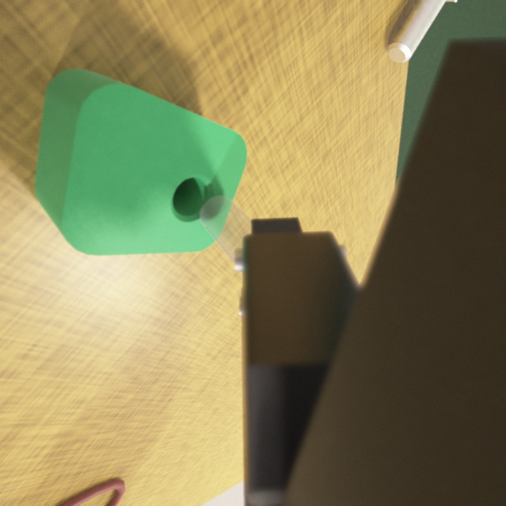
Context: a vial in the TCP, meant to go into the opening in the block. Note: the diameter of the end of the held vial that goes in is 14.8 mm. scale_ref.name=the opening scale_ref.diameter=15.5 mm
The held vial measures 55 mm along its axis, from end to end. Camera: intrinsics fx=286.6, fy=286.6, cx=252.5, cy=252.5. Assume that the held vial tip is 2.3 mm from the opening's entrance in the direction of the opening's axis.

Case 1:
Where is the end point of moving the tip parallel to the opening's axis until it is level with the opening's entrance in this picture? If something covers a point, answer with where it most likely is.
(212, 208)
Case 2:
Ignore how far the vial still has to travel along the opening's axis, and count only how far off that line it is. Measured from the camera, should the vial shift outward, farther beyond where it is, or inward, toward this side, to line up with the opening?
Inward
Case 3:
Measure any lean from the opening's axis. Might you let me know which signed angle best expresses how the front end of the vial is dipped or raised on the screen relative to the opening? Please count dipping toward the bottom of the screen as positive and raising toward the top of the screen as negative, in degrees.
-9.8°
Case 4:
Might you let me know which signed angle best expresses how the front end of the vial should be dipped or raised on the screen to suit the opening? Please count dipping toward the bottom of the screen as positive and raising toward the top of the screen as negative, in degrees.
+9.8°
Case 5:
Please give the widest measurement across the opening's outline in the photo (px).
41
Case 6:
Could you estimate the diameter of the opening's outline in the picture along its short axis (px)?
32
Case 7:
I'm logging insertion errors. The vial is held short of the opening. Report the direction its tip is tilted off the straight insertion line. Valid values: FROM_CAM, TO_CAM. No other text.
FROM_CAM
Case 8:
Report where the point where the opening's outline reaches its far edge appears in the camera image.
(206, 207)
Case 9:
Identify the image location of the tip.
(215, 210)
